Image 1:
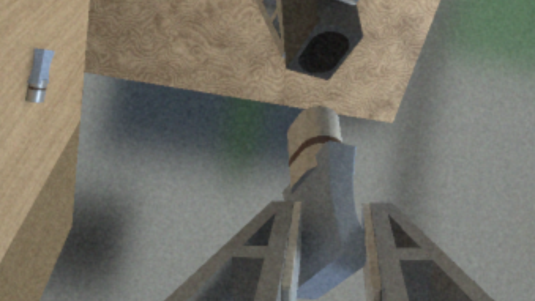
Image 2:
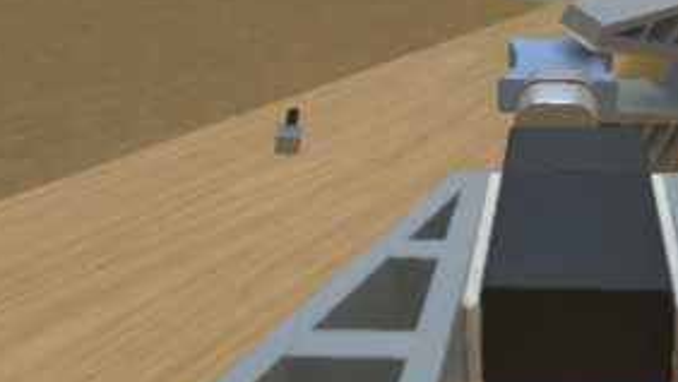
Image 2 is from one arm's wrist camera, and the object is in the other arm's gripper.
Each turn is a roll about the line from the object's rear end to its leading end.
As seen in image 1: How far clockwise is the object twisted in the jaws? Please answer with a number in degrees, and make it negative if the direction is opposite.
+27.7
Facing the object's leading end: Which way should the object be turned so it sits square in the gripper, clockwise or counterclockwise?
clockwise
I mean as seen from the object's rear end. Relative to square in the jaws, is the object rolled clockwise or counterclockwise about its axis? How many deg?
clockwise, 27.7 deg
